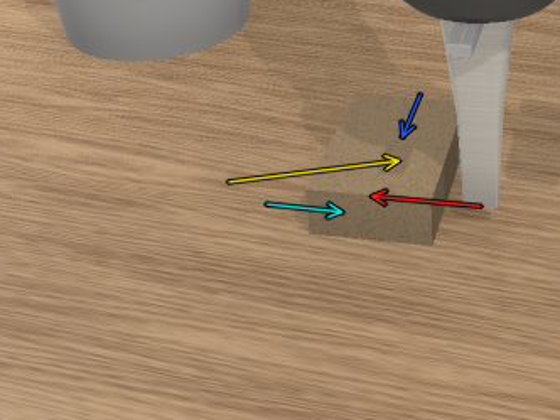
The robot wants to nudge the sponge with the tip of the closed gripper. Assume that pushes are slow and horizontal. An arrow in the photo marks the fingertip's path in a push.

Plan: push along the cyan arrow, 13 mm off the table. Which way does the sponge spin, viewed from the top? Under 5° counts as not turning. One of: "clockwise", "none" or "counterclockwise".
counterclockwise

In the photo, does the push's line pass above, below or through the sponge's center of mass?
Below it

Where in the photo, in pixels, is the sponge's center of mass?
(391, 164)

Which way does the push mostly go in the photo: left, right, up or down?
right

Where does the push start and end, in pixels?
From (266, 204) to (341, 211)
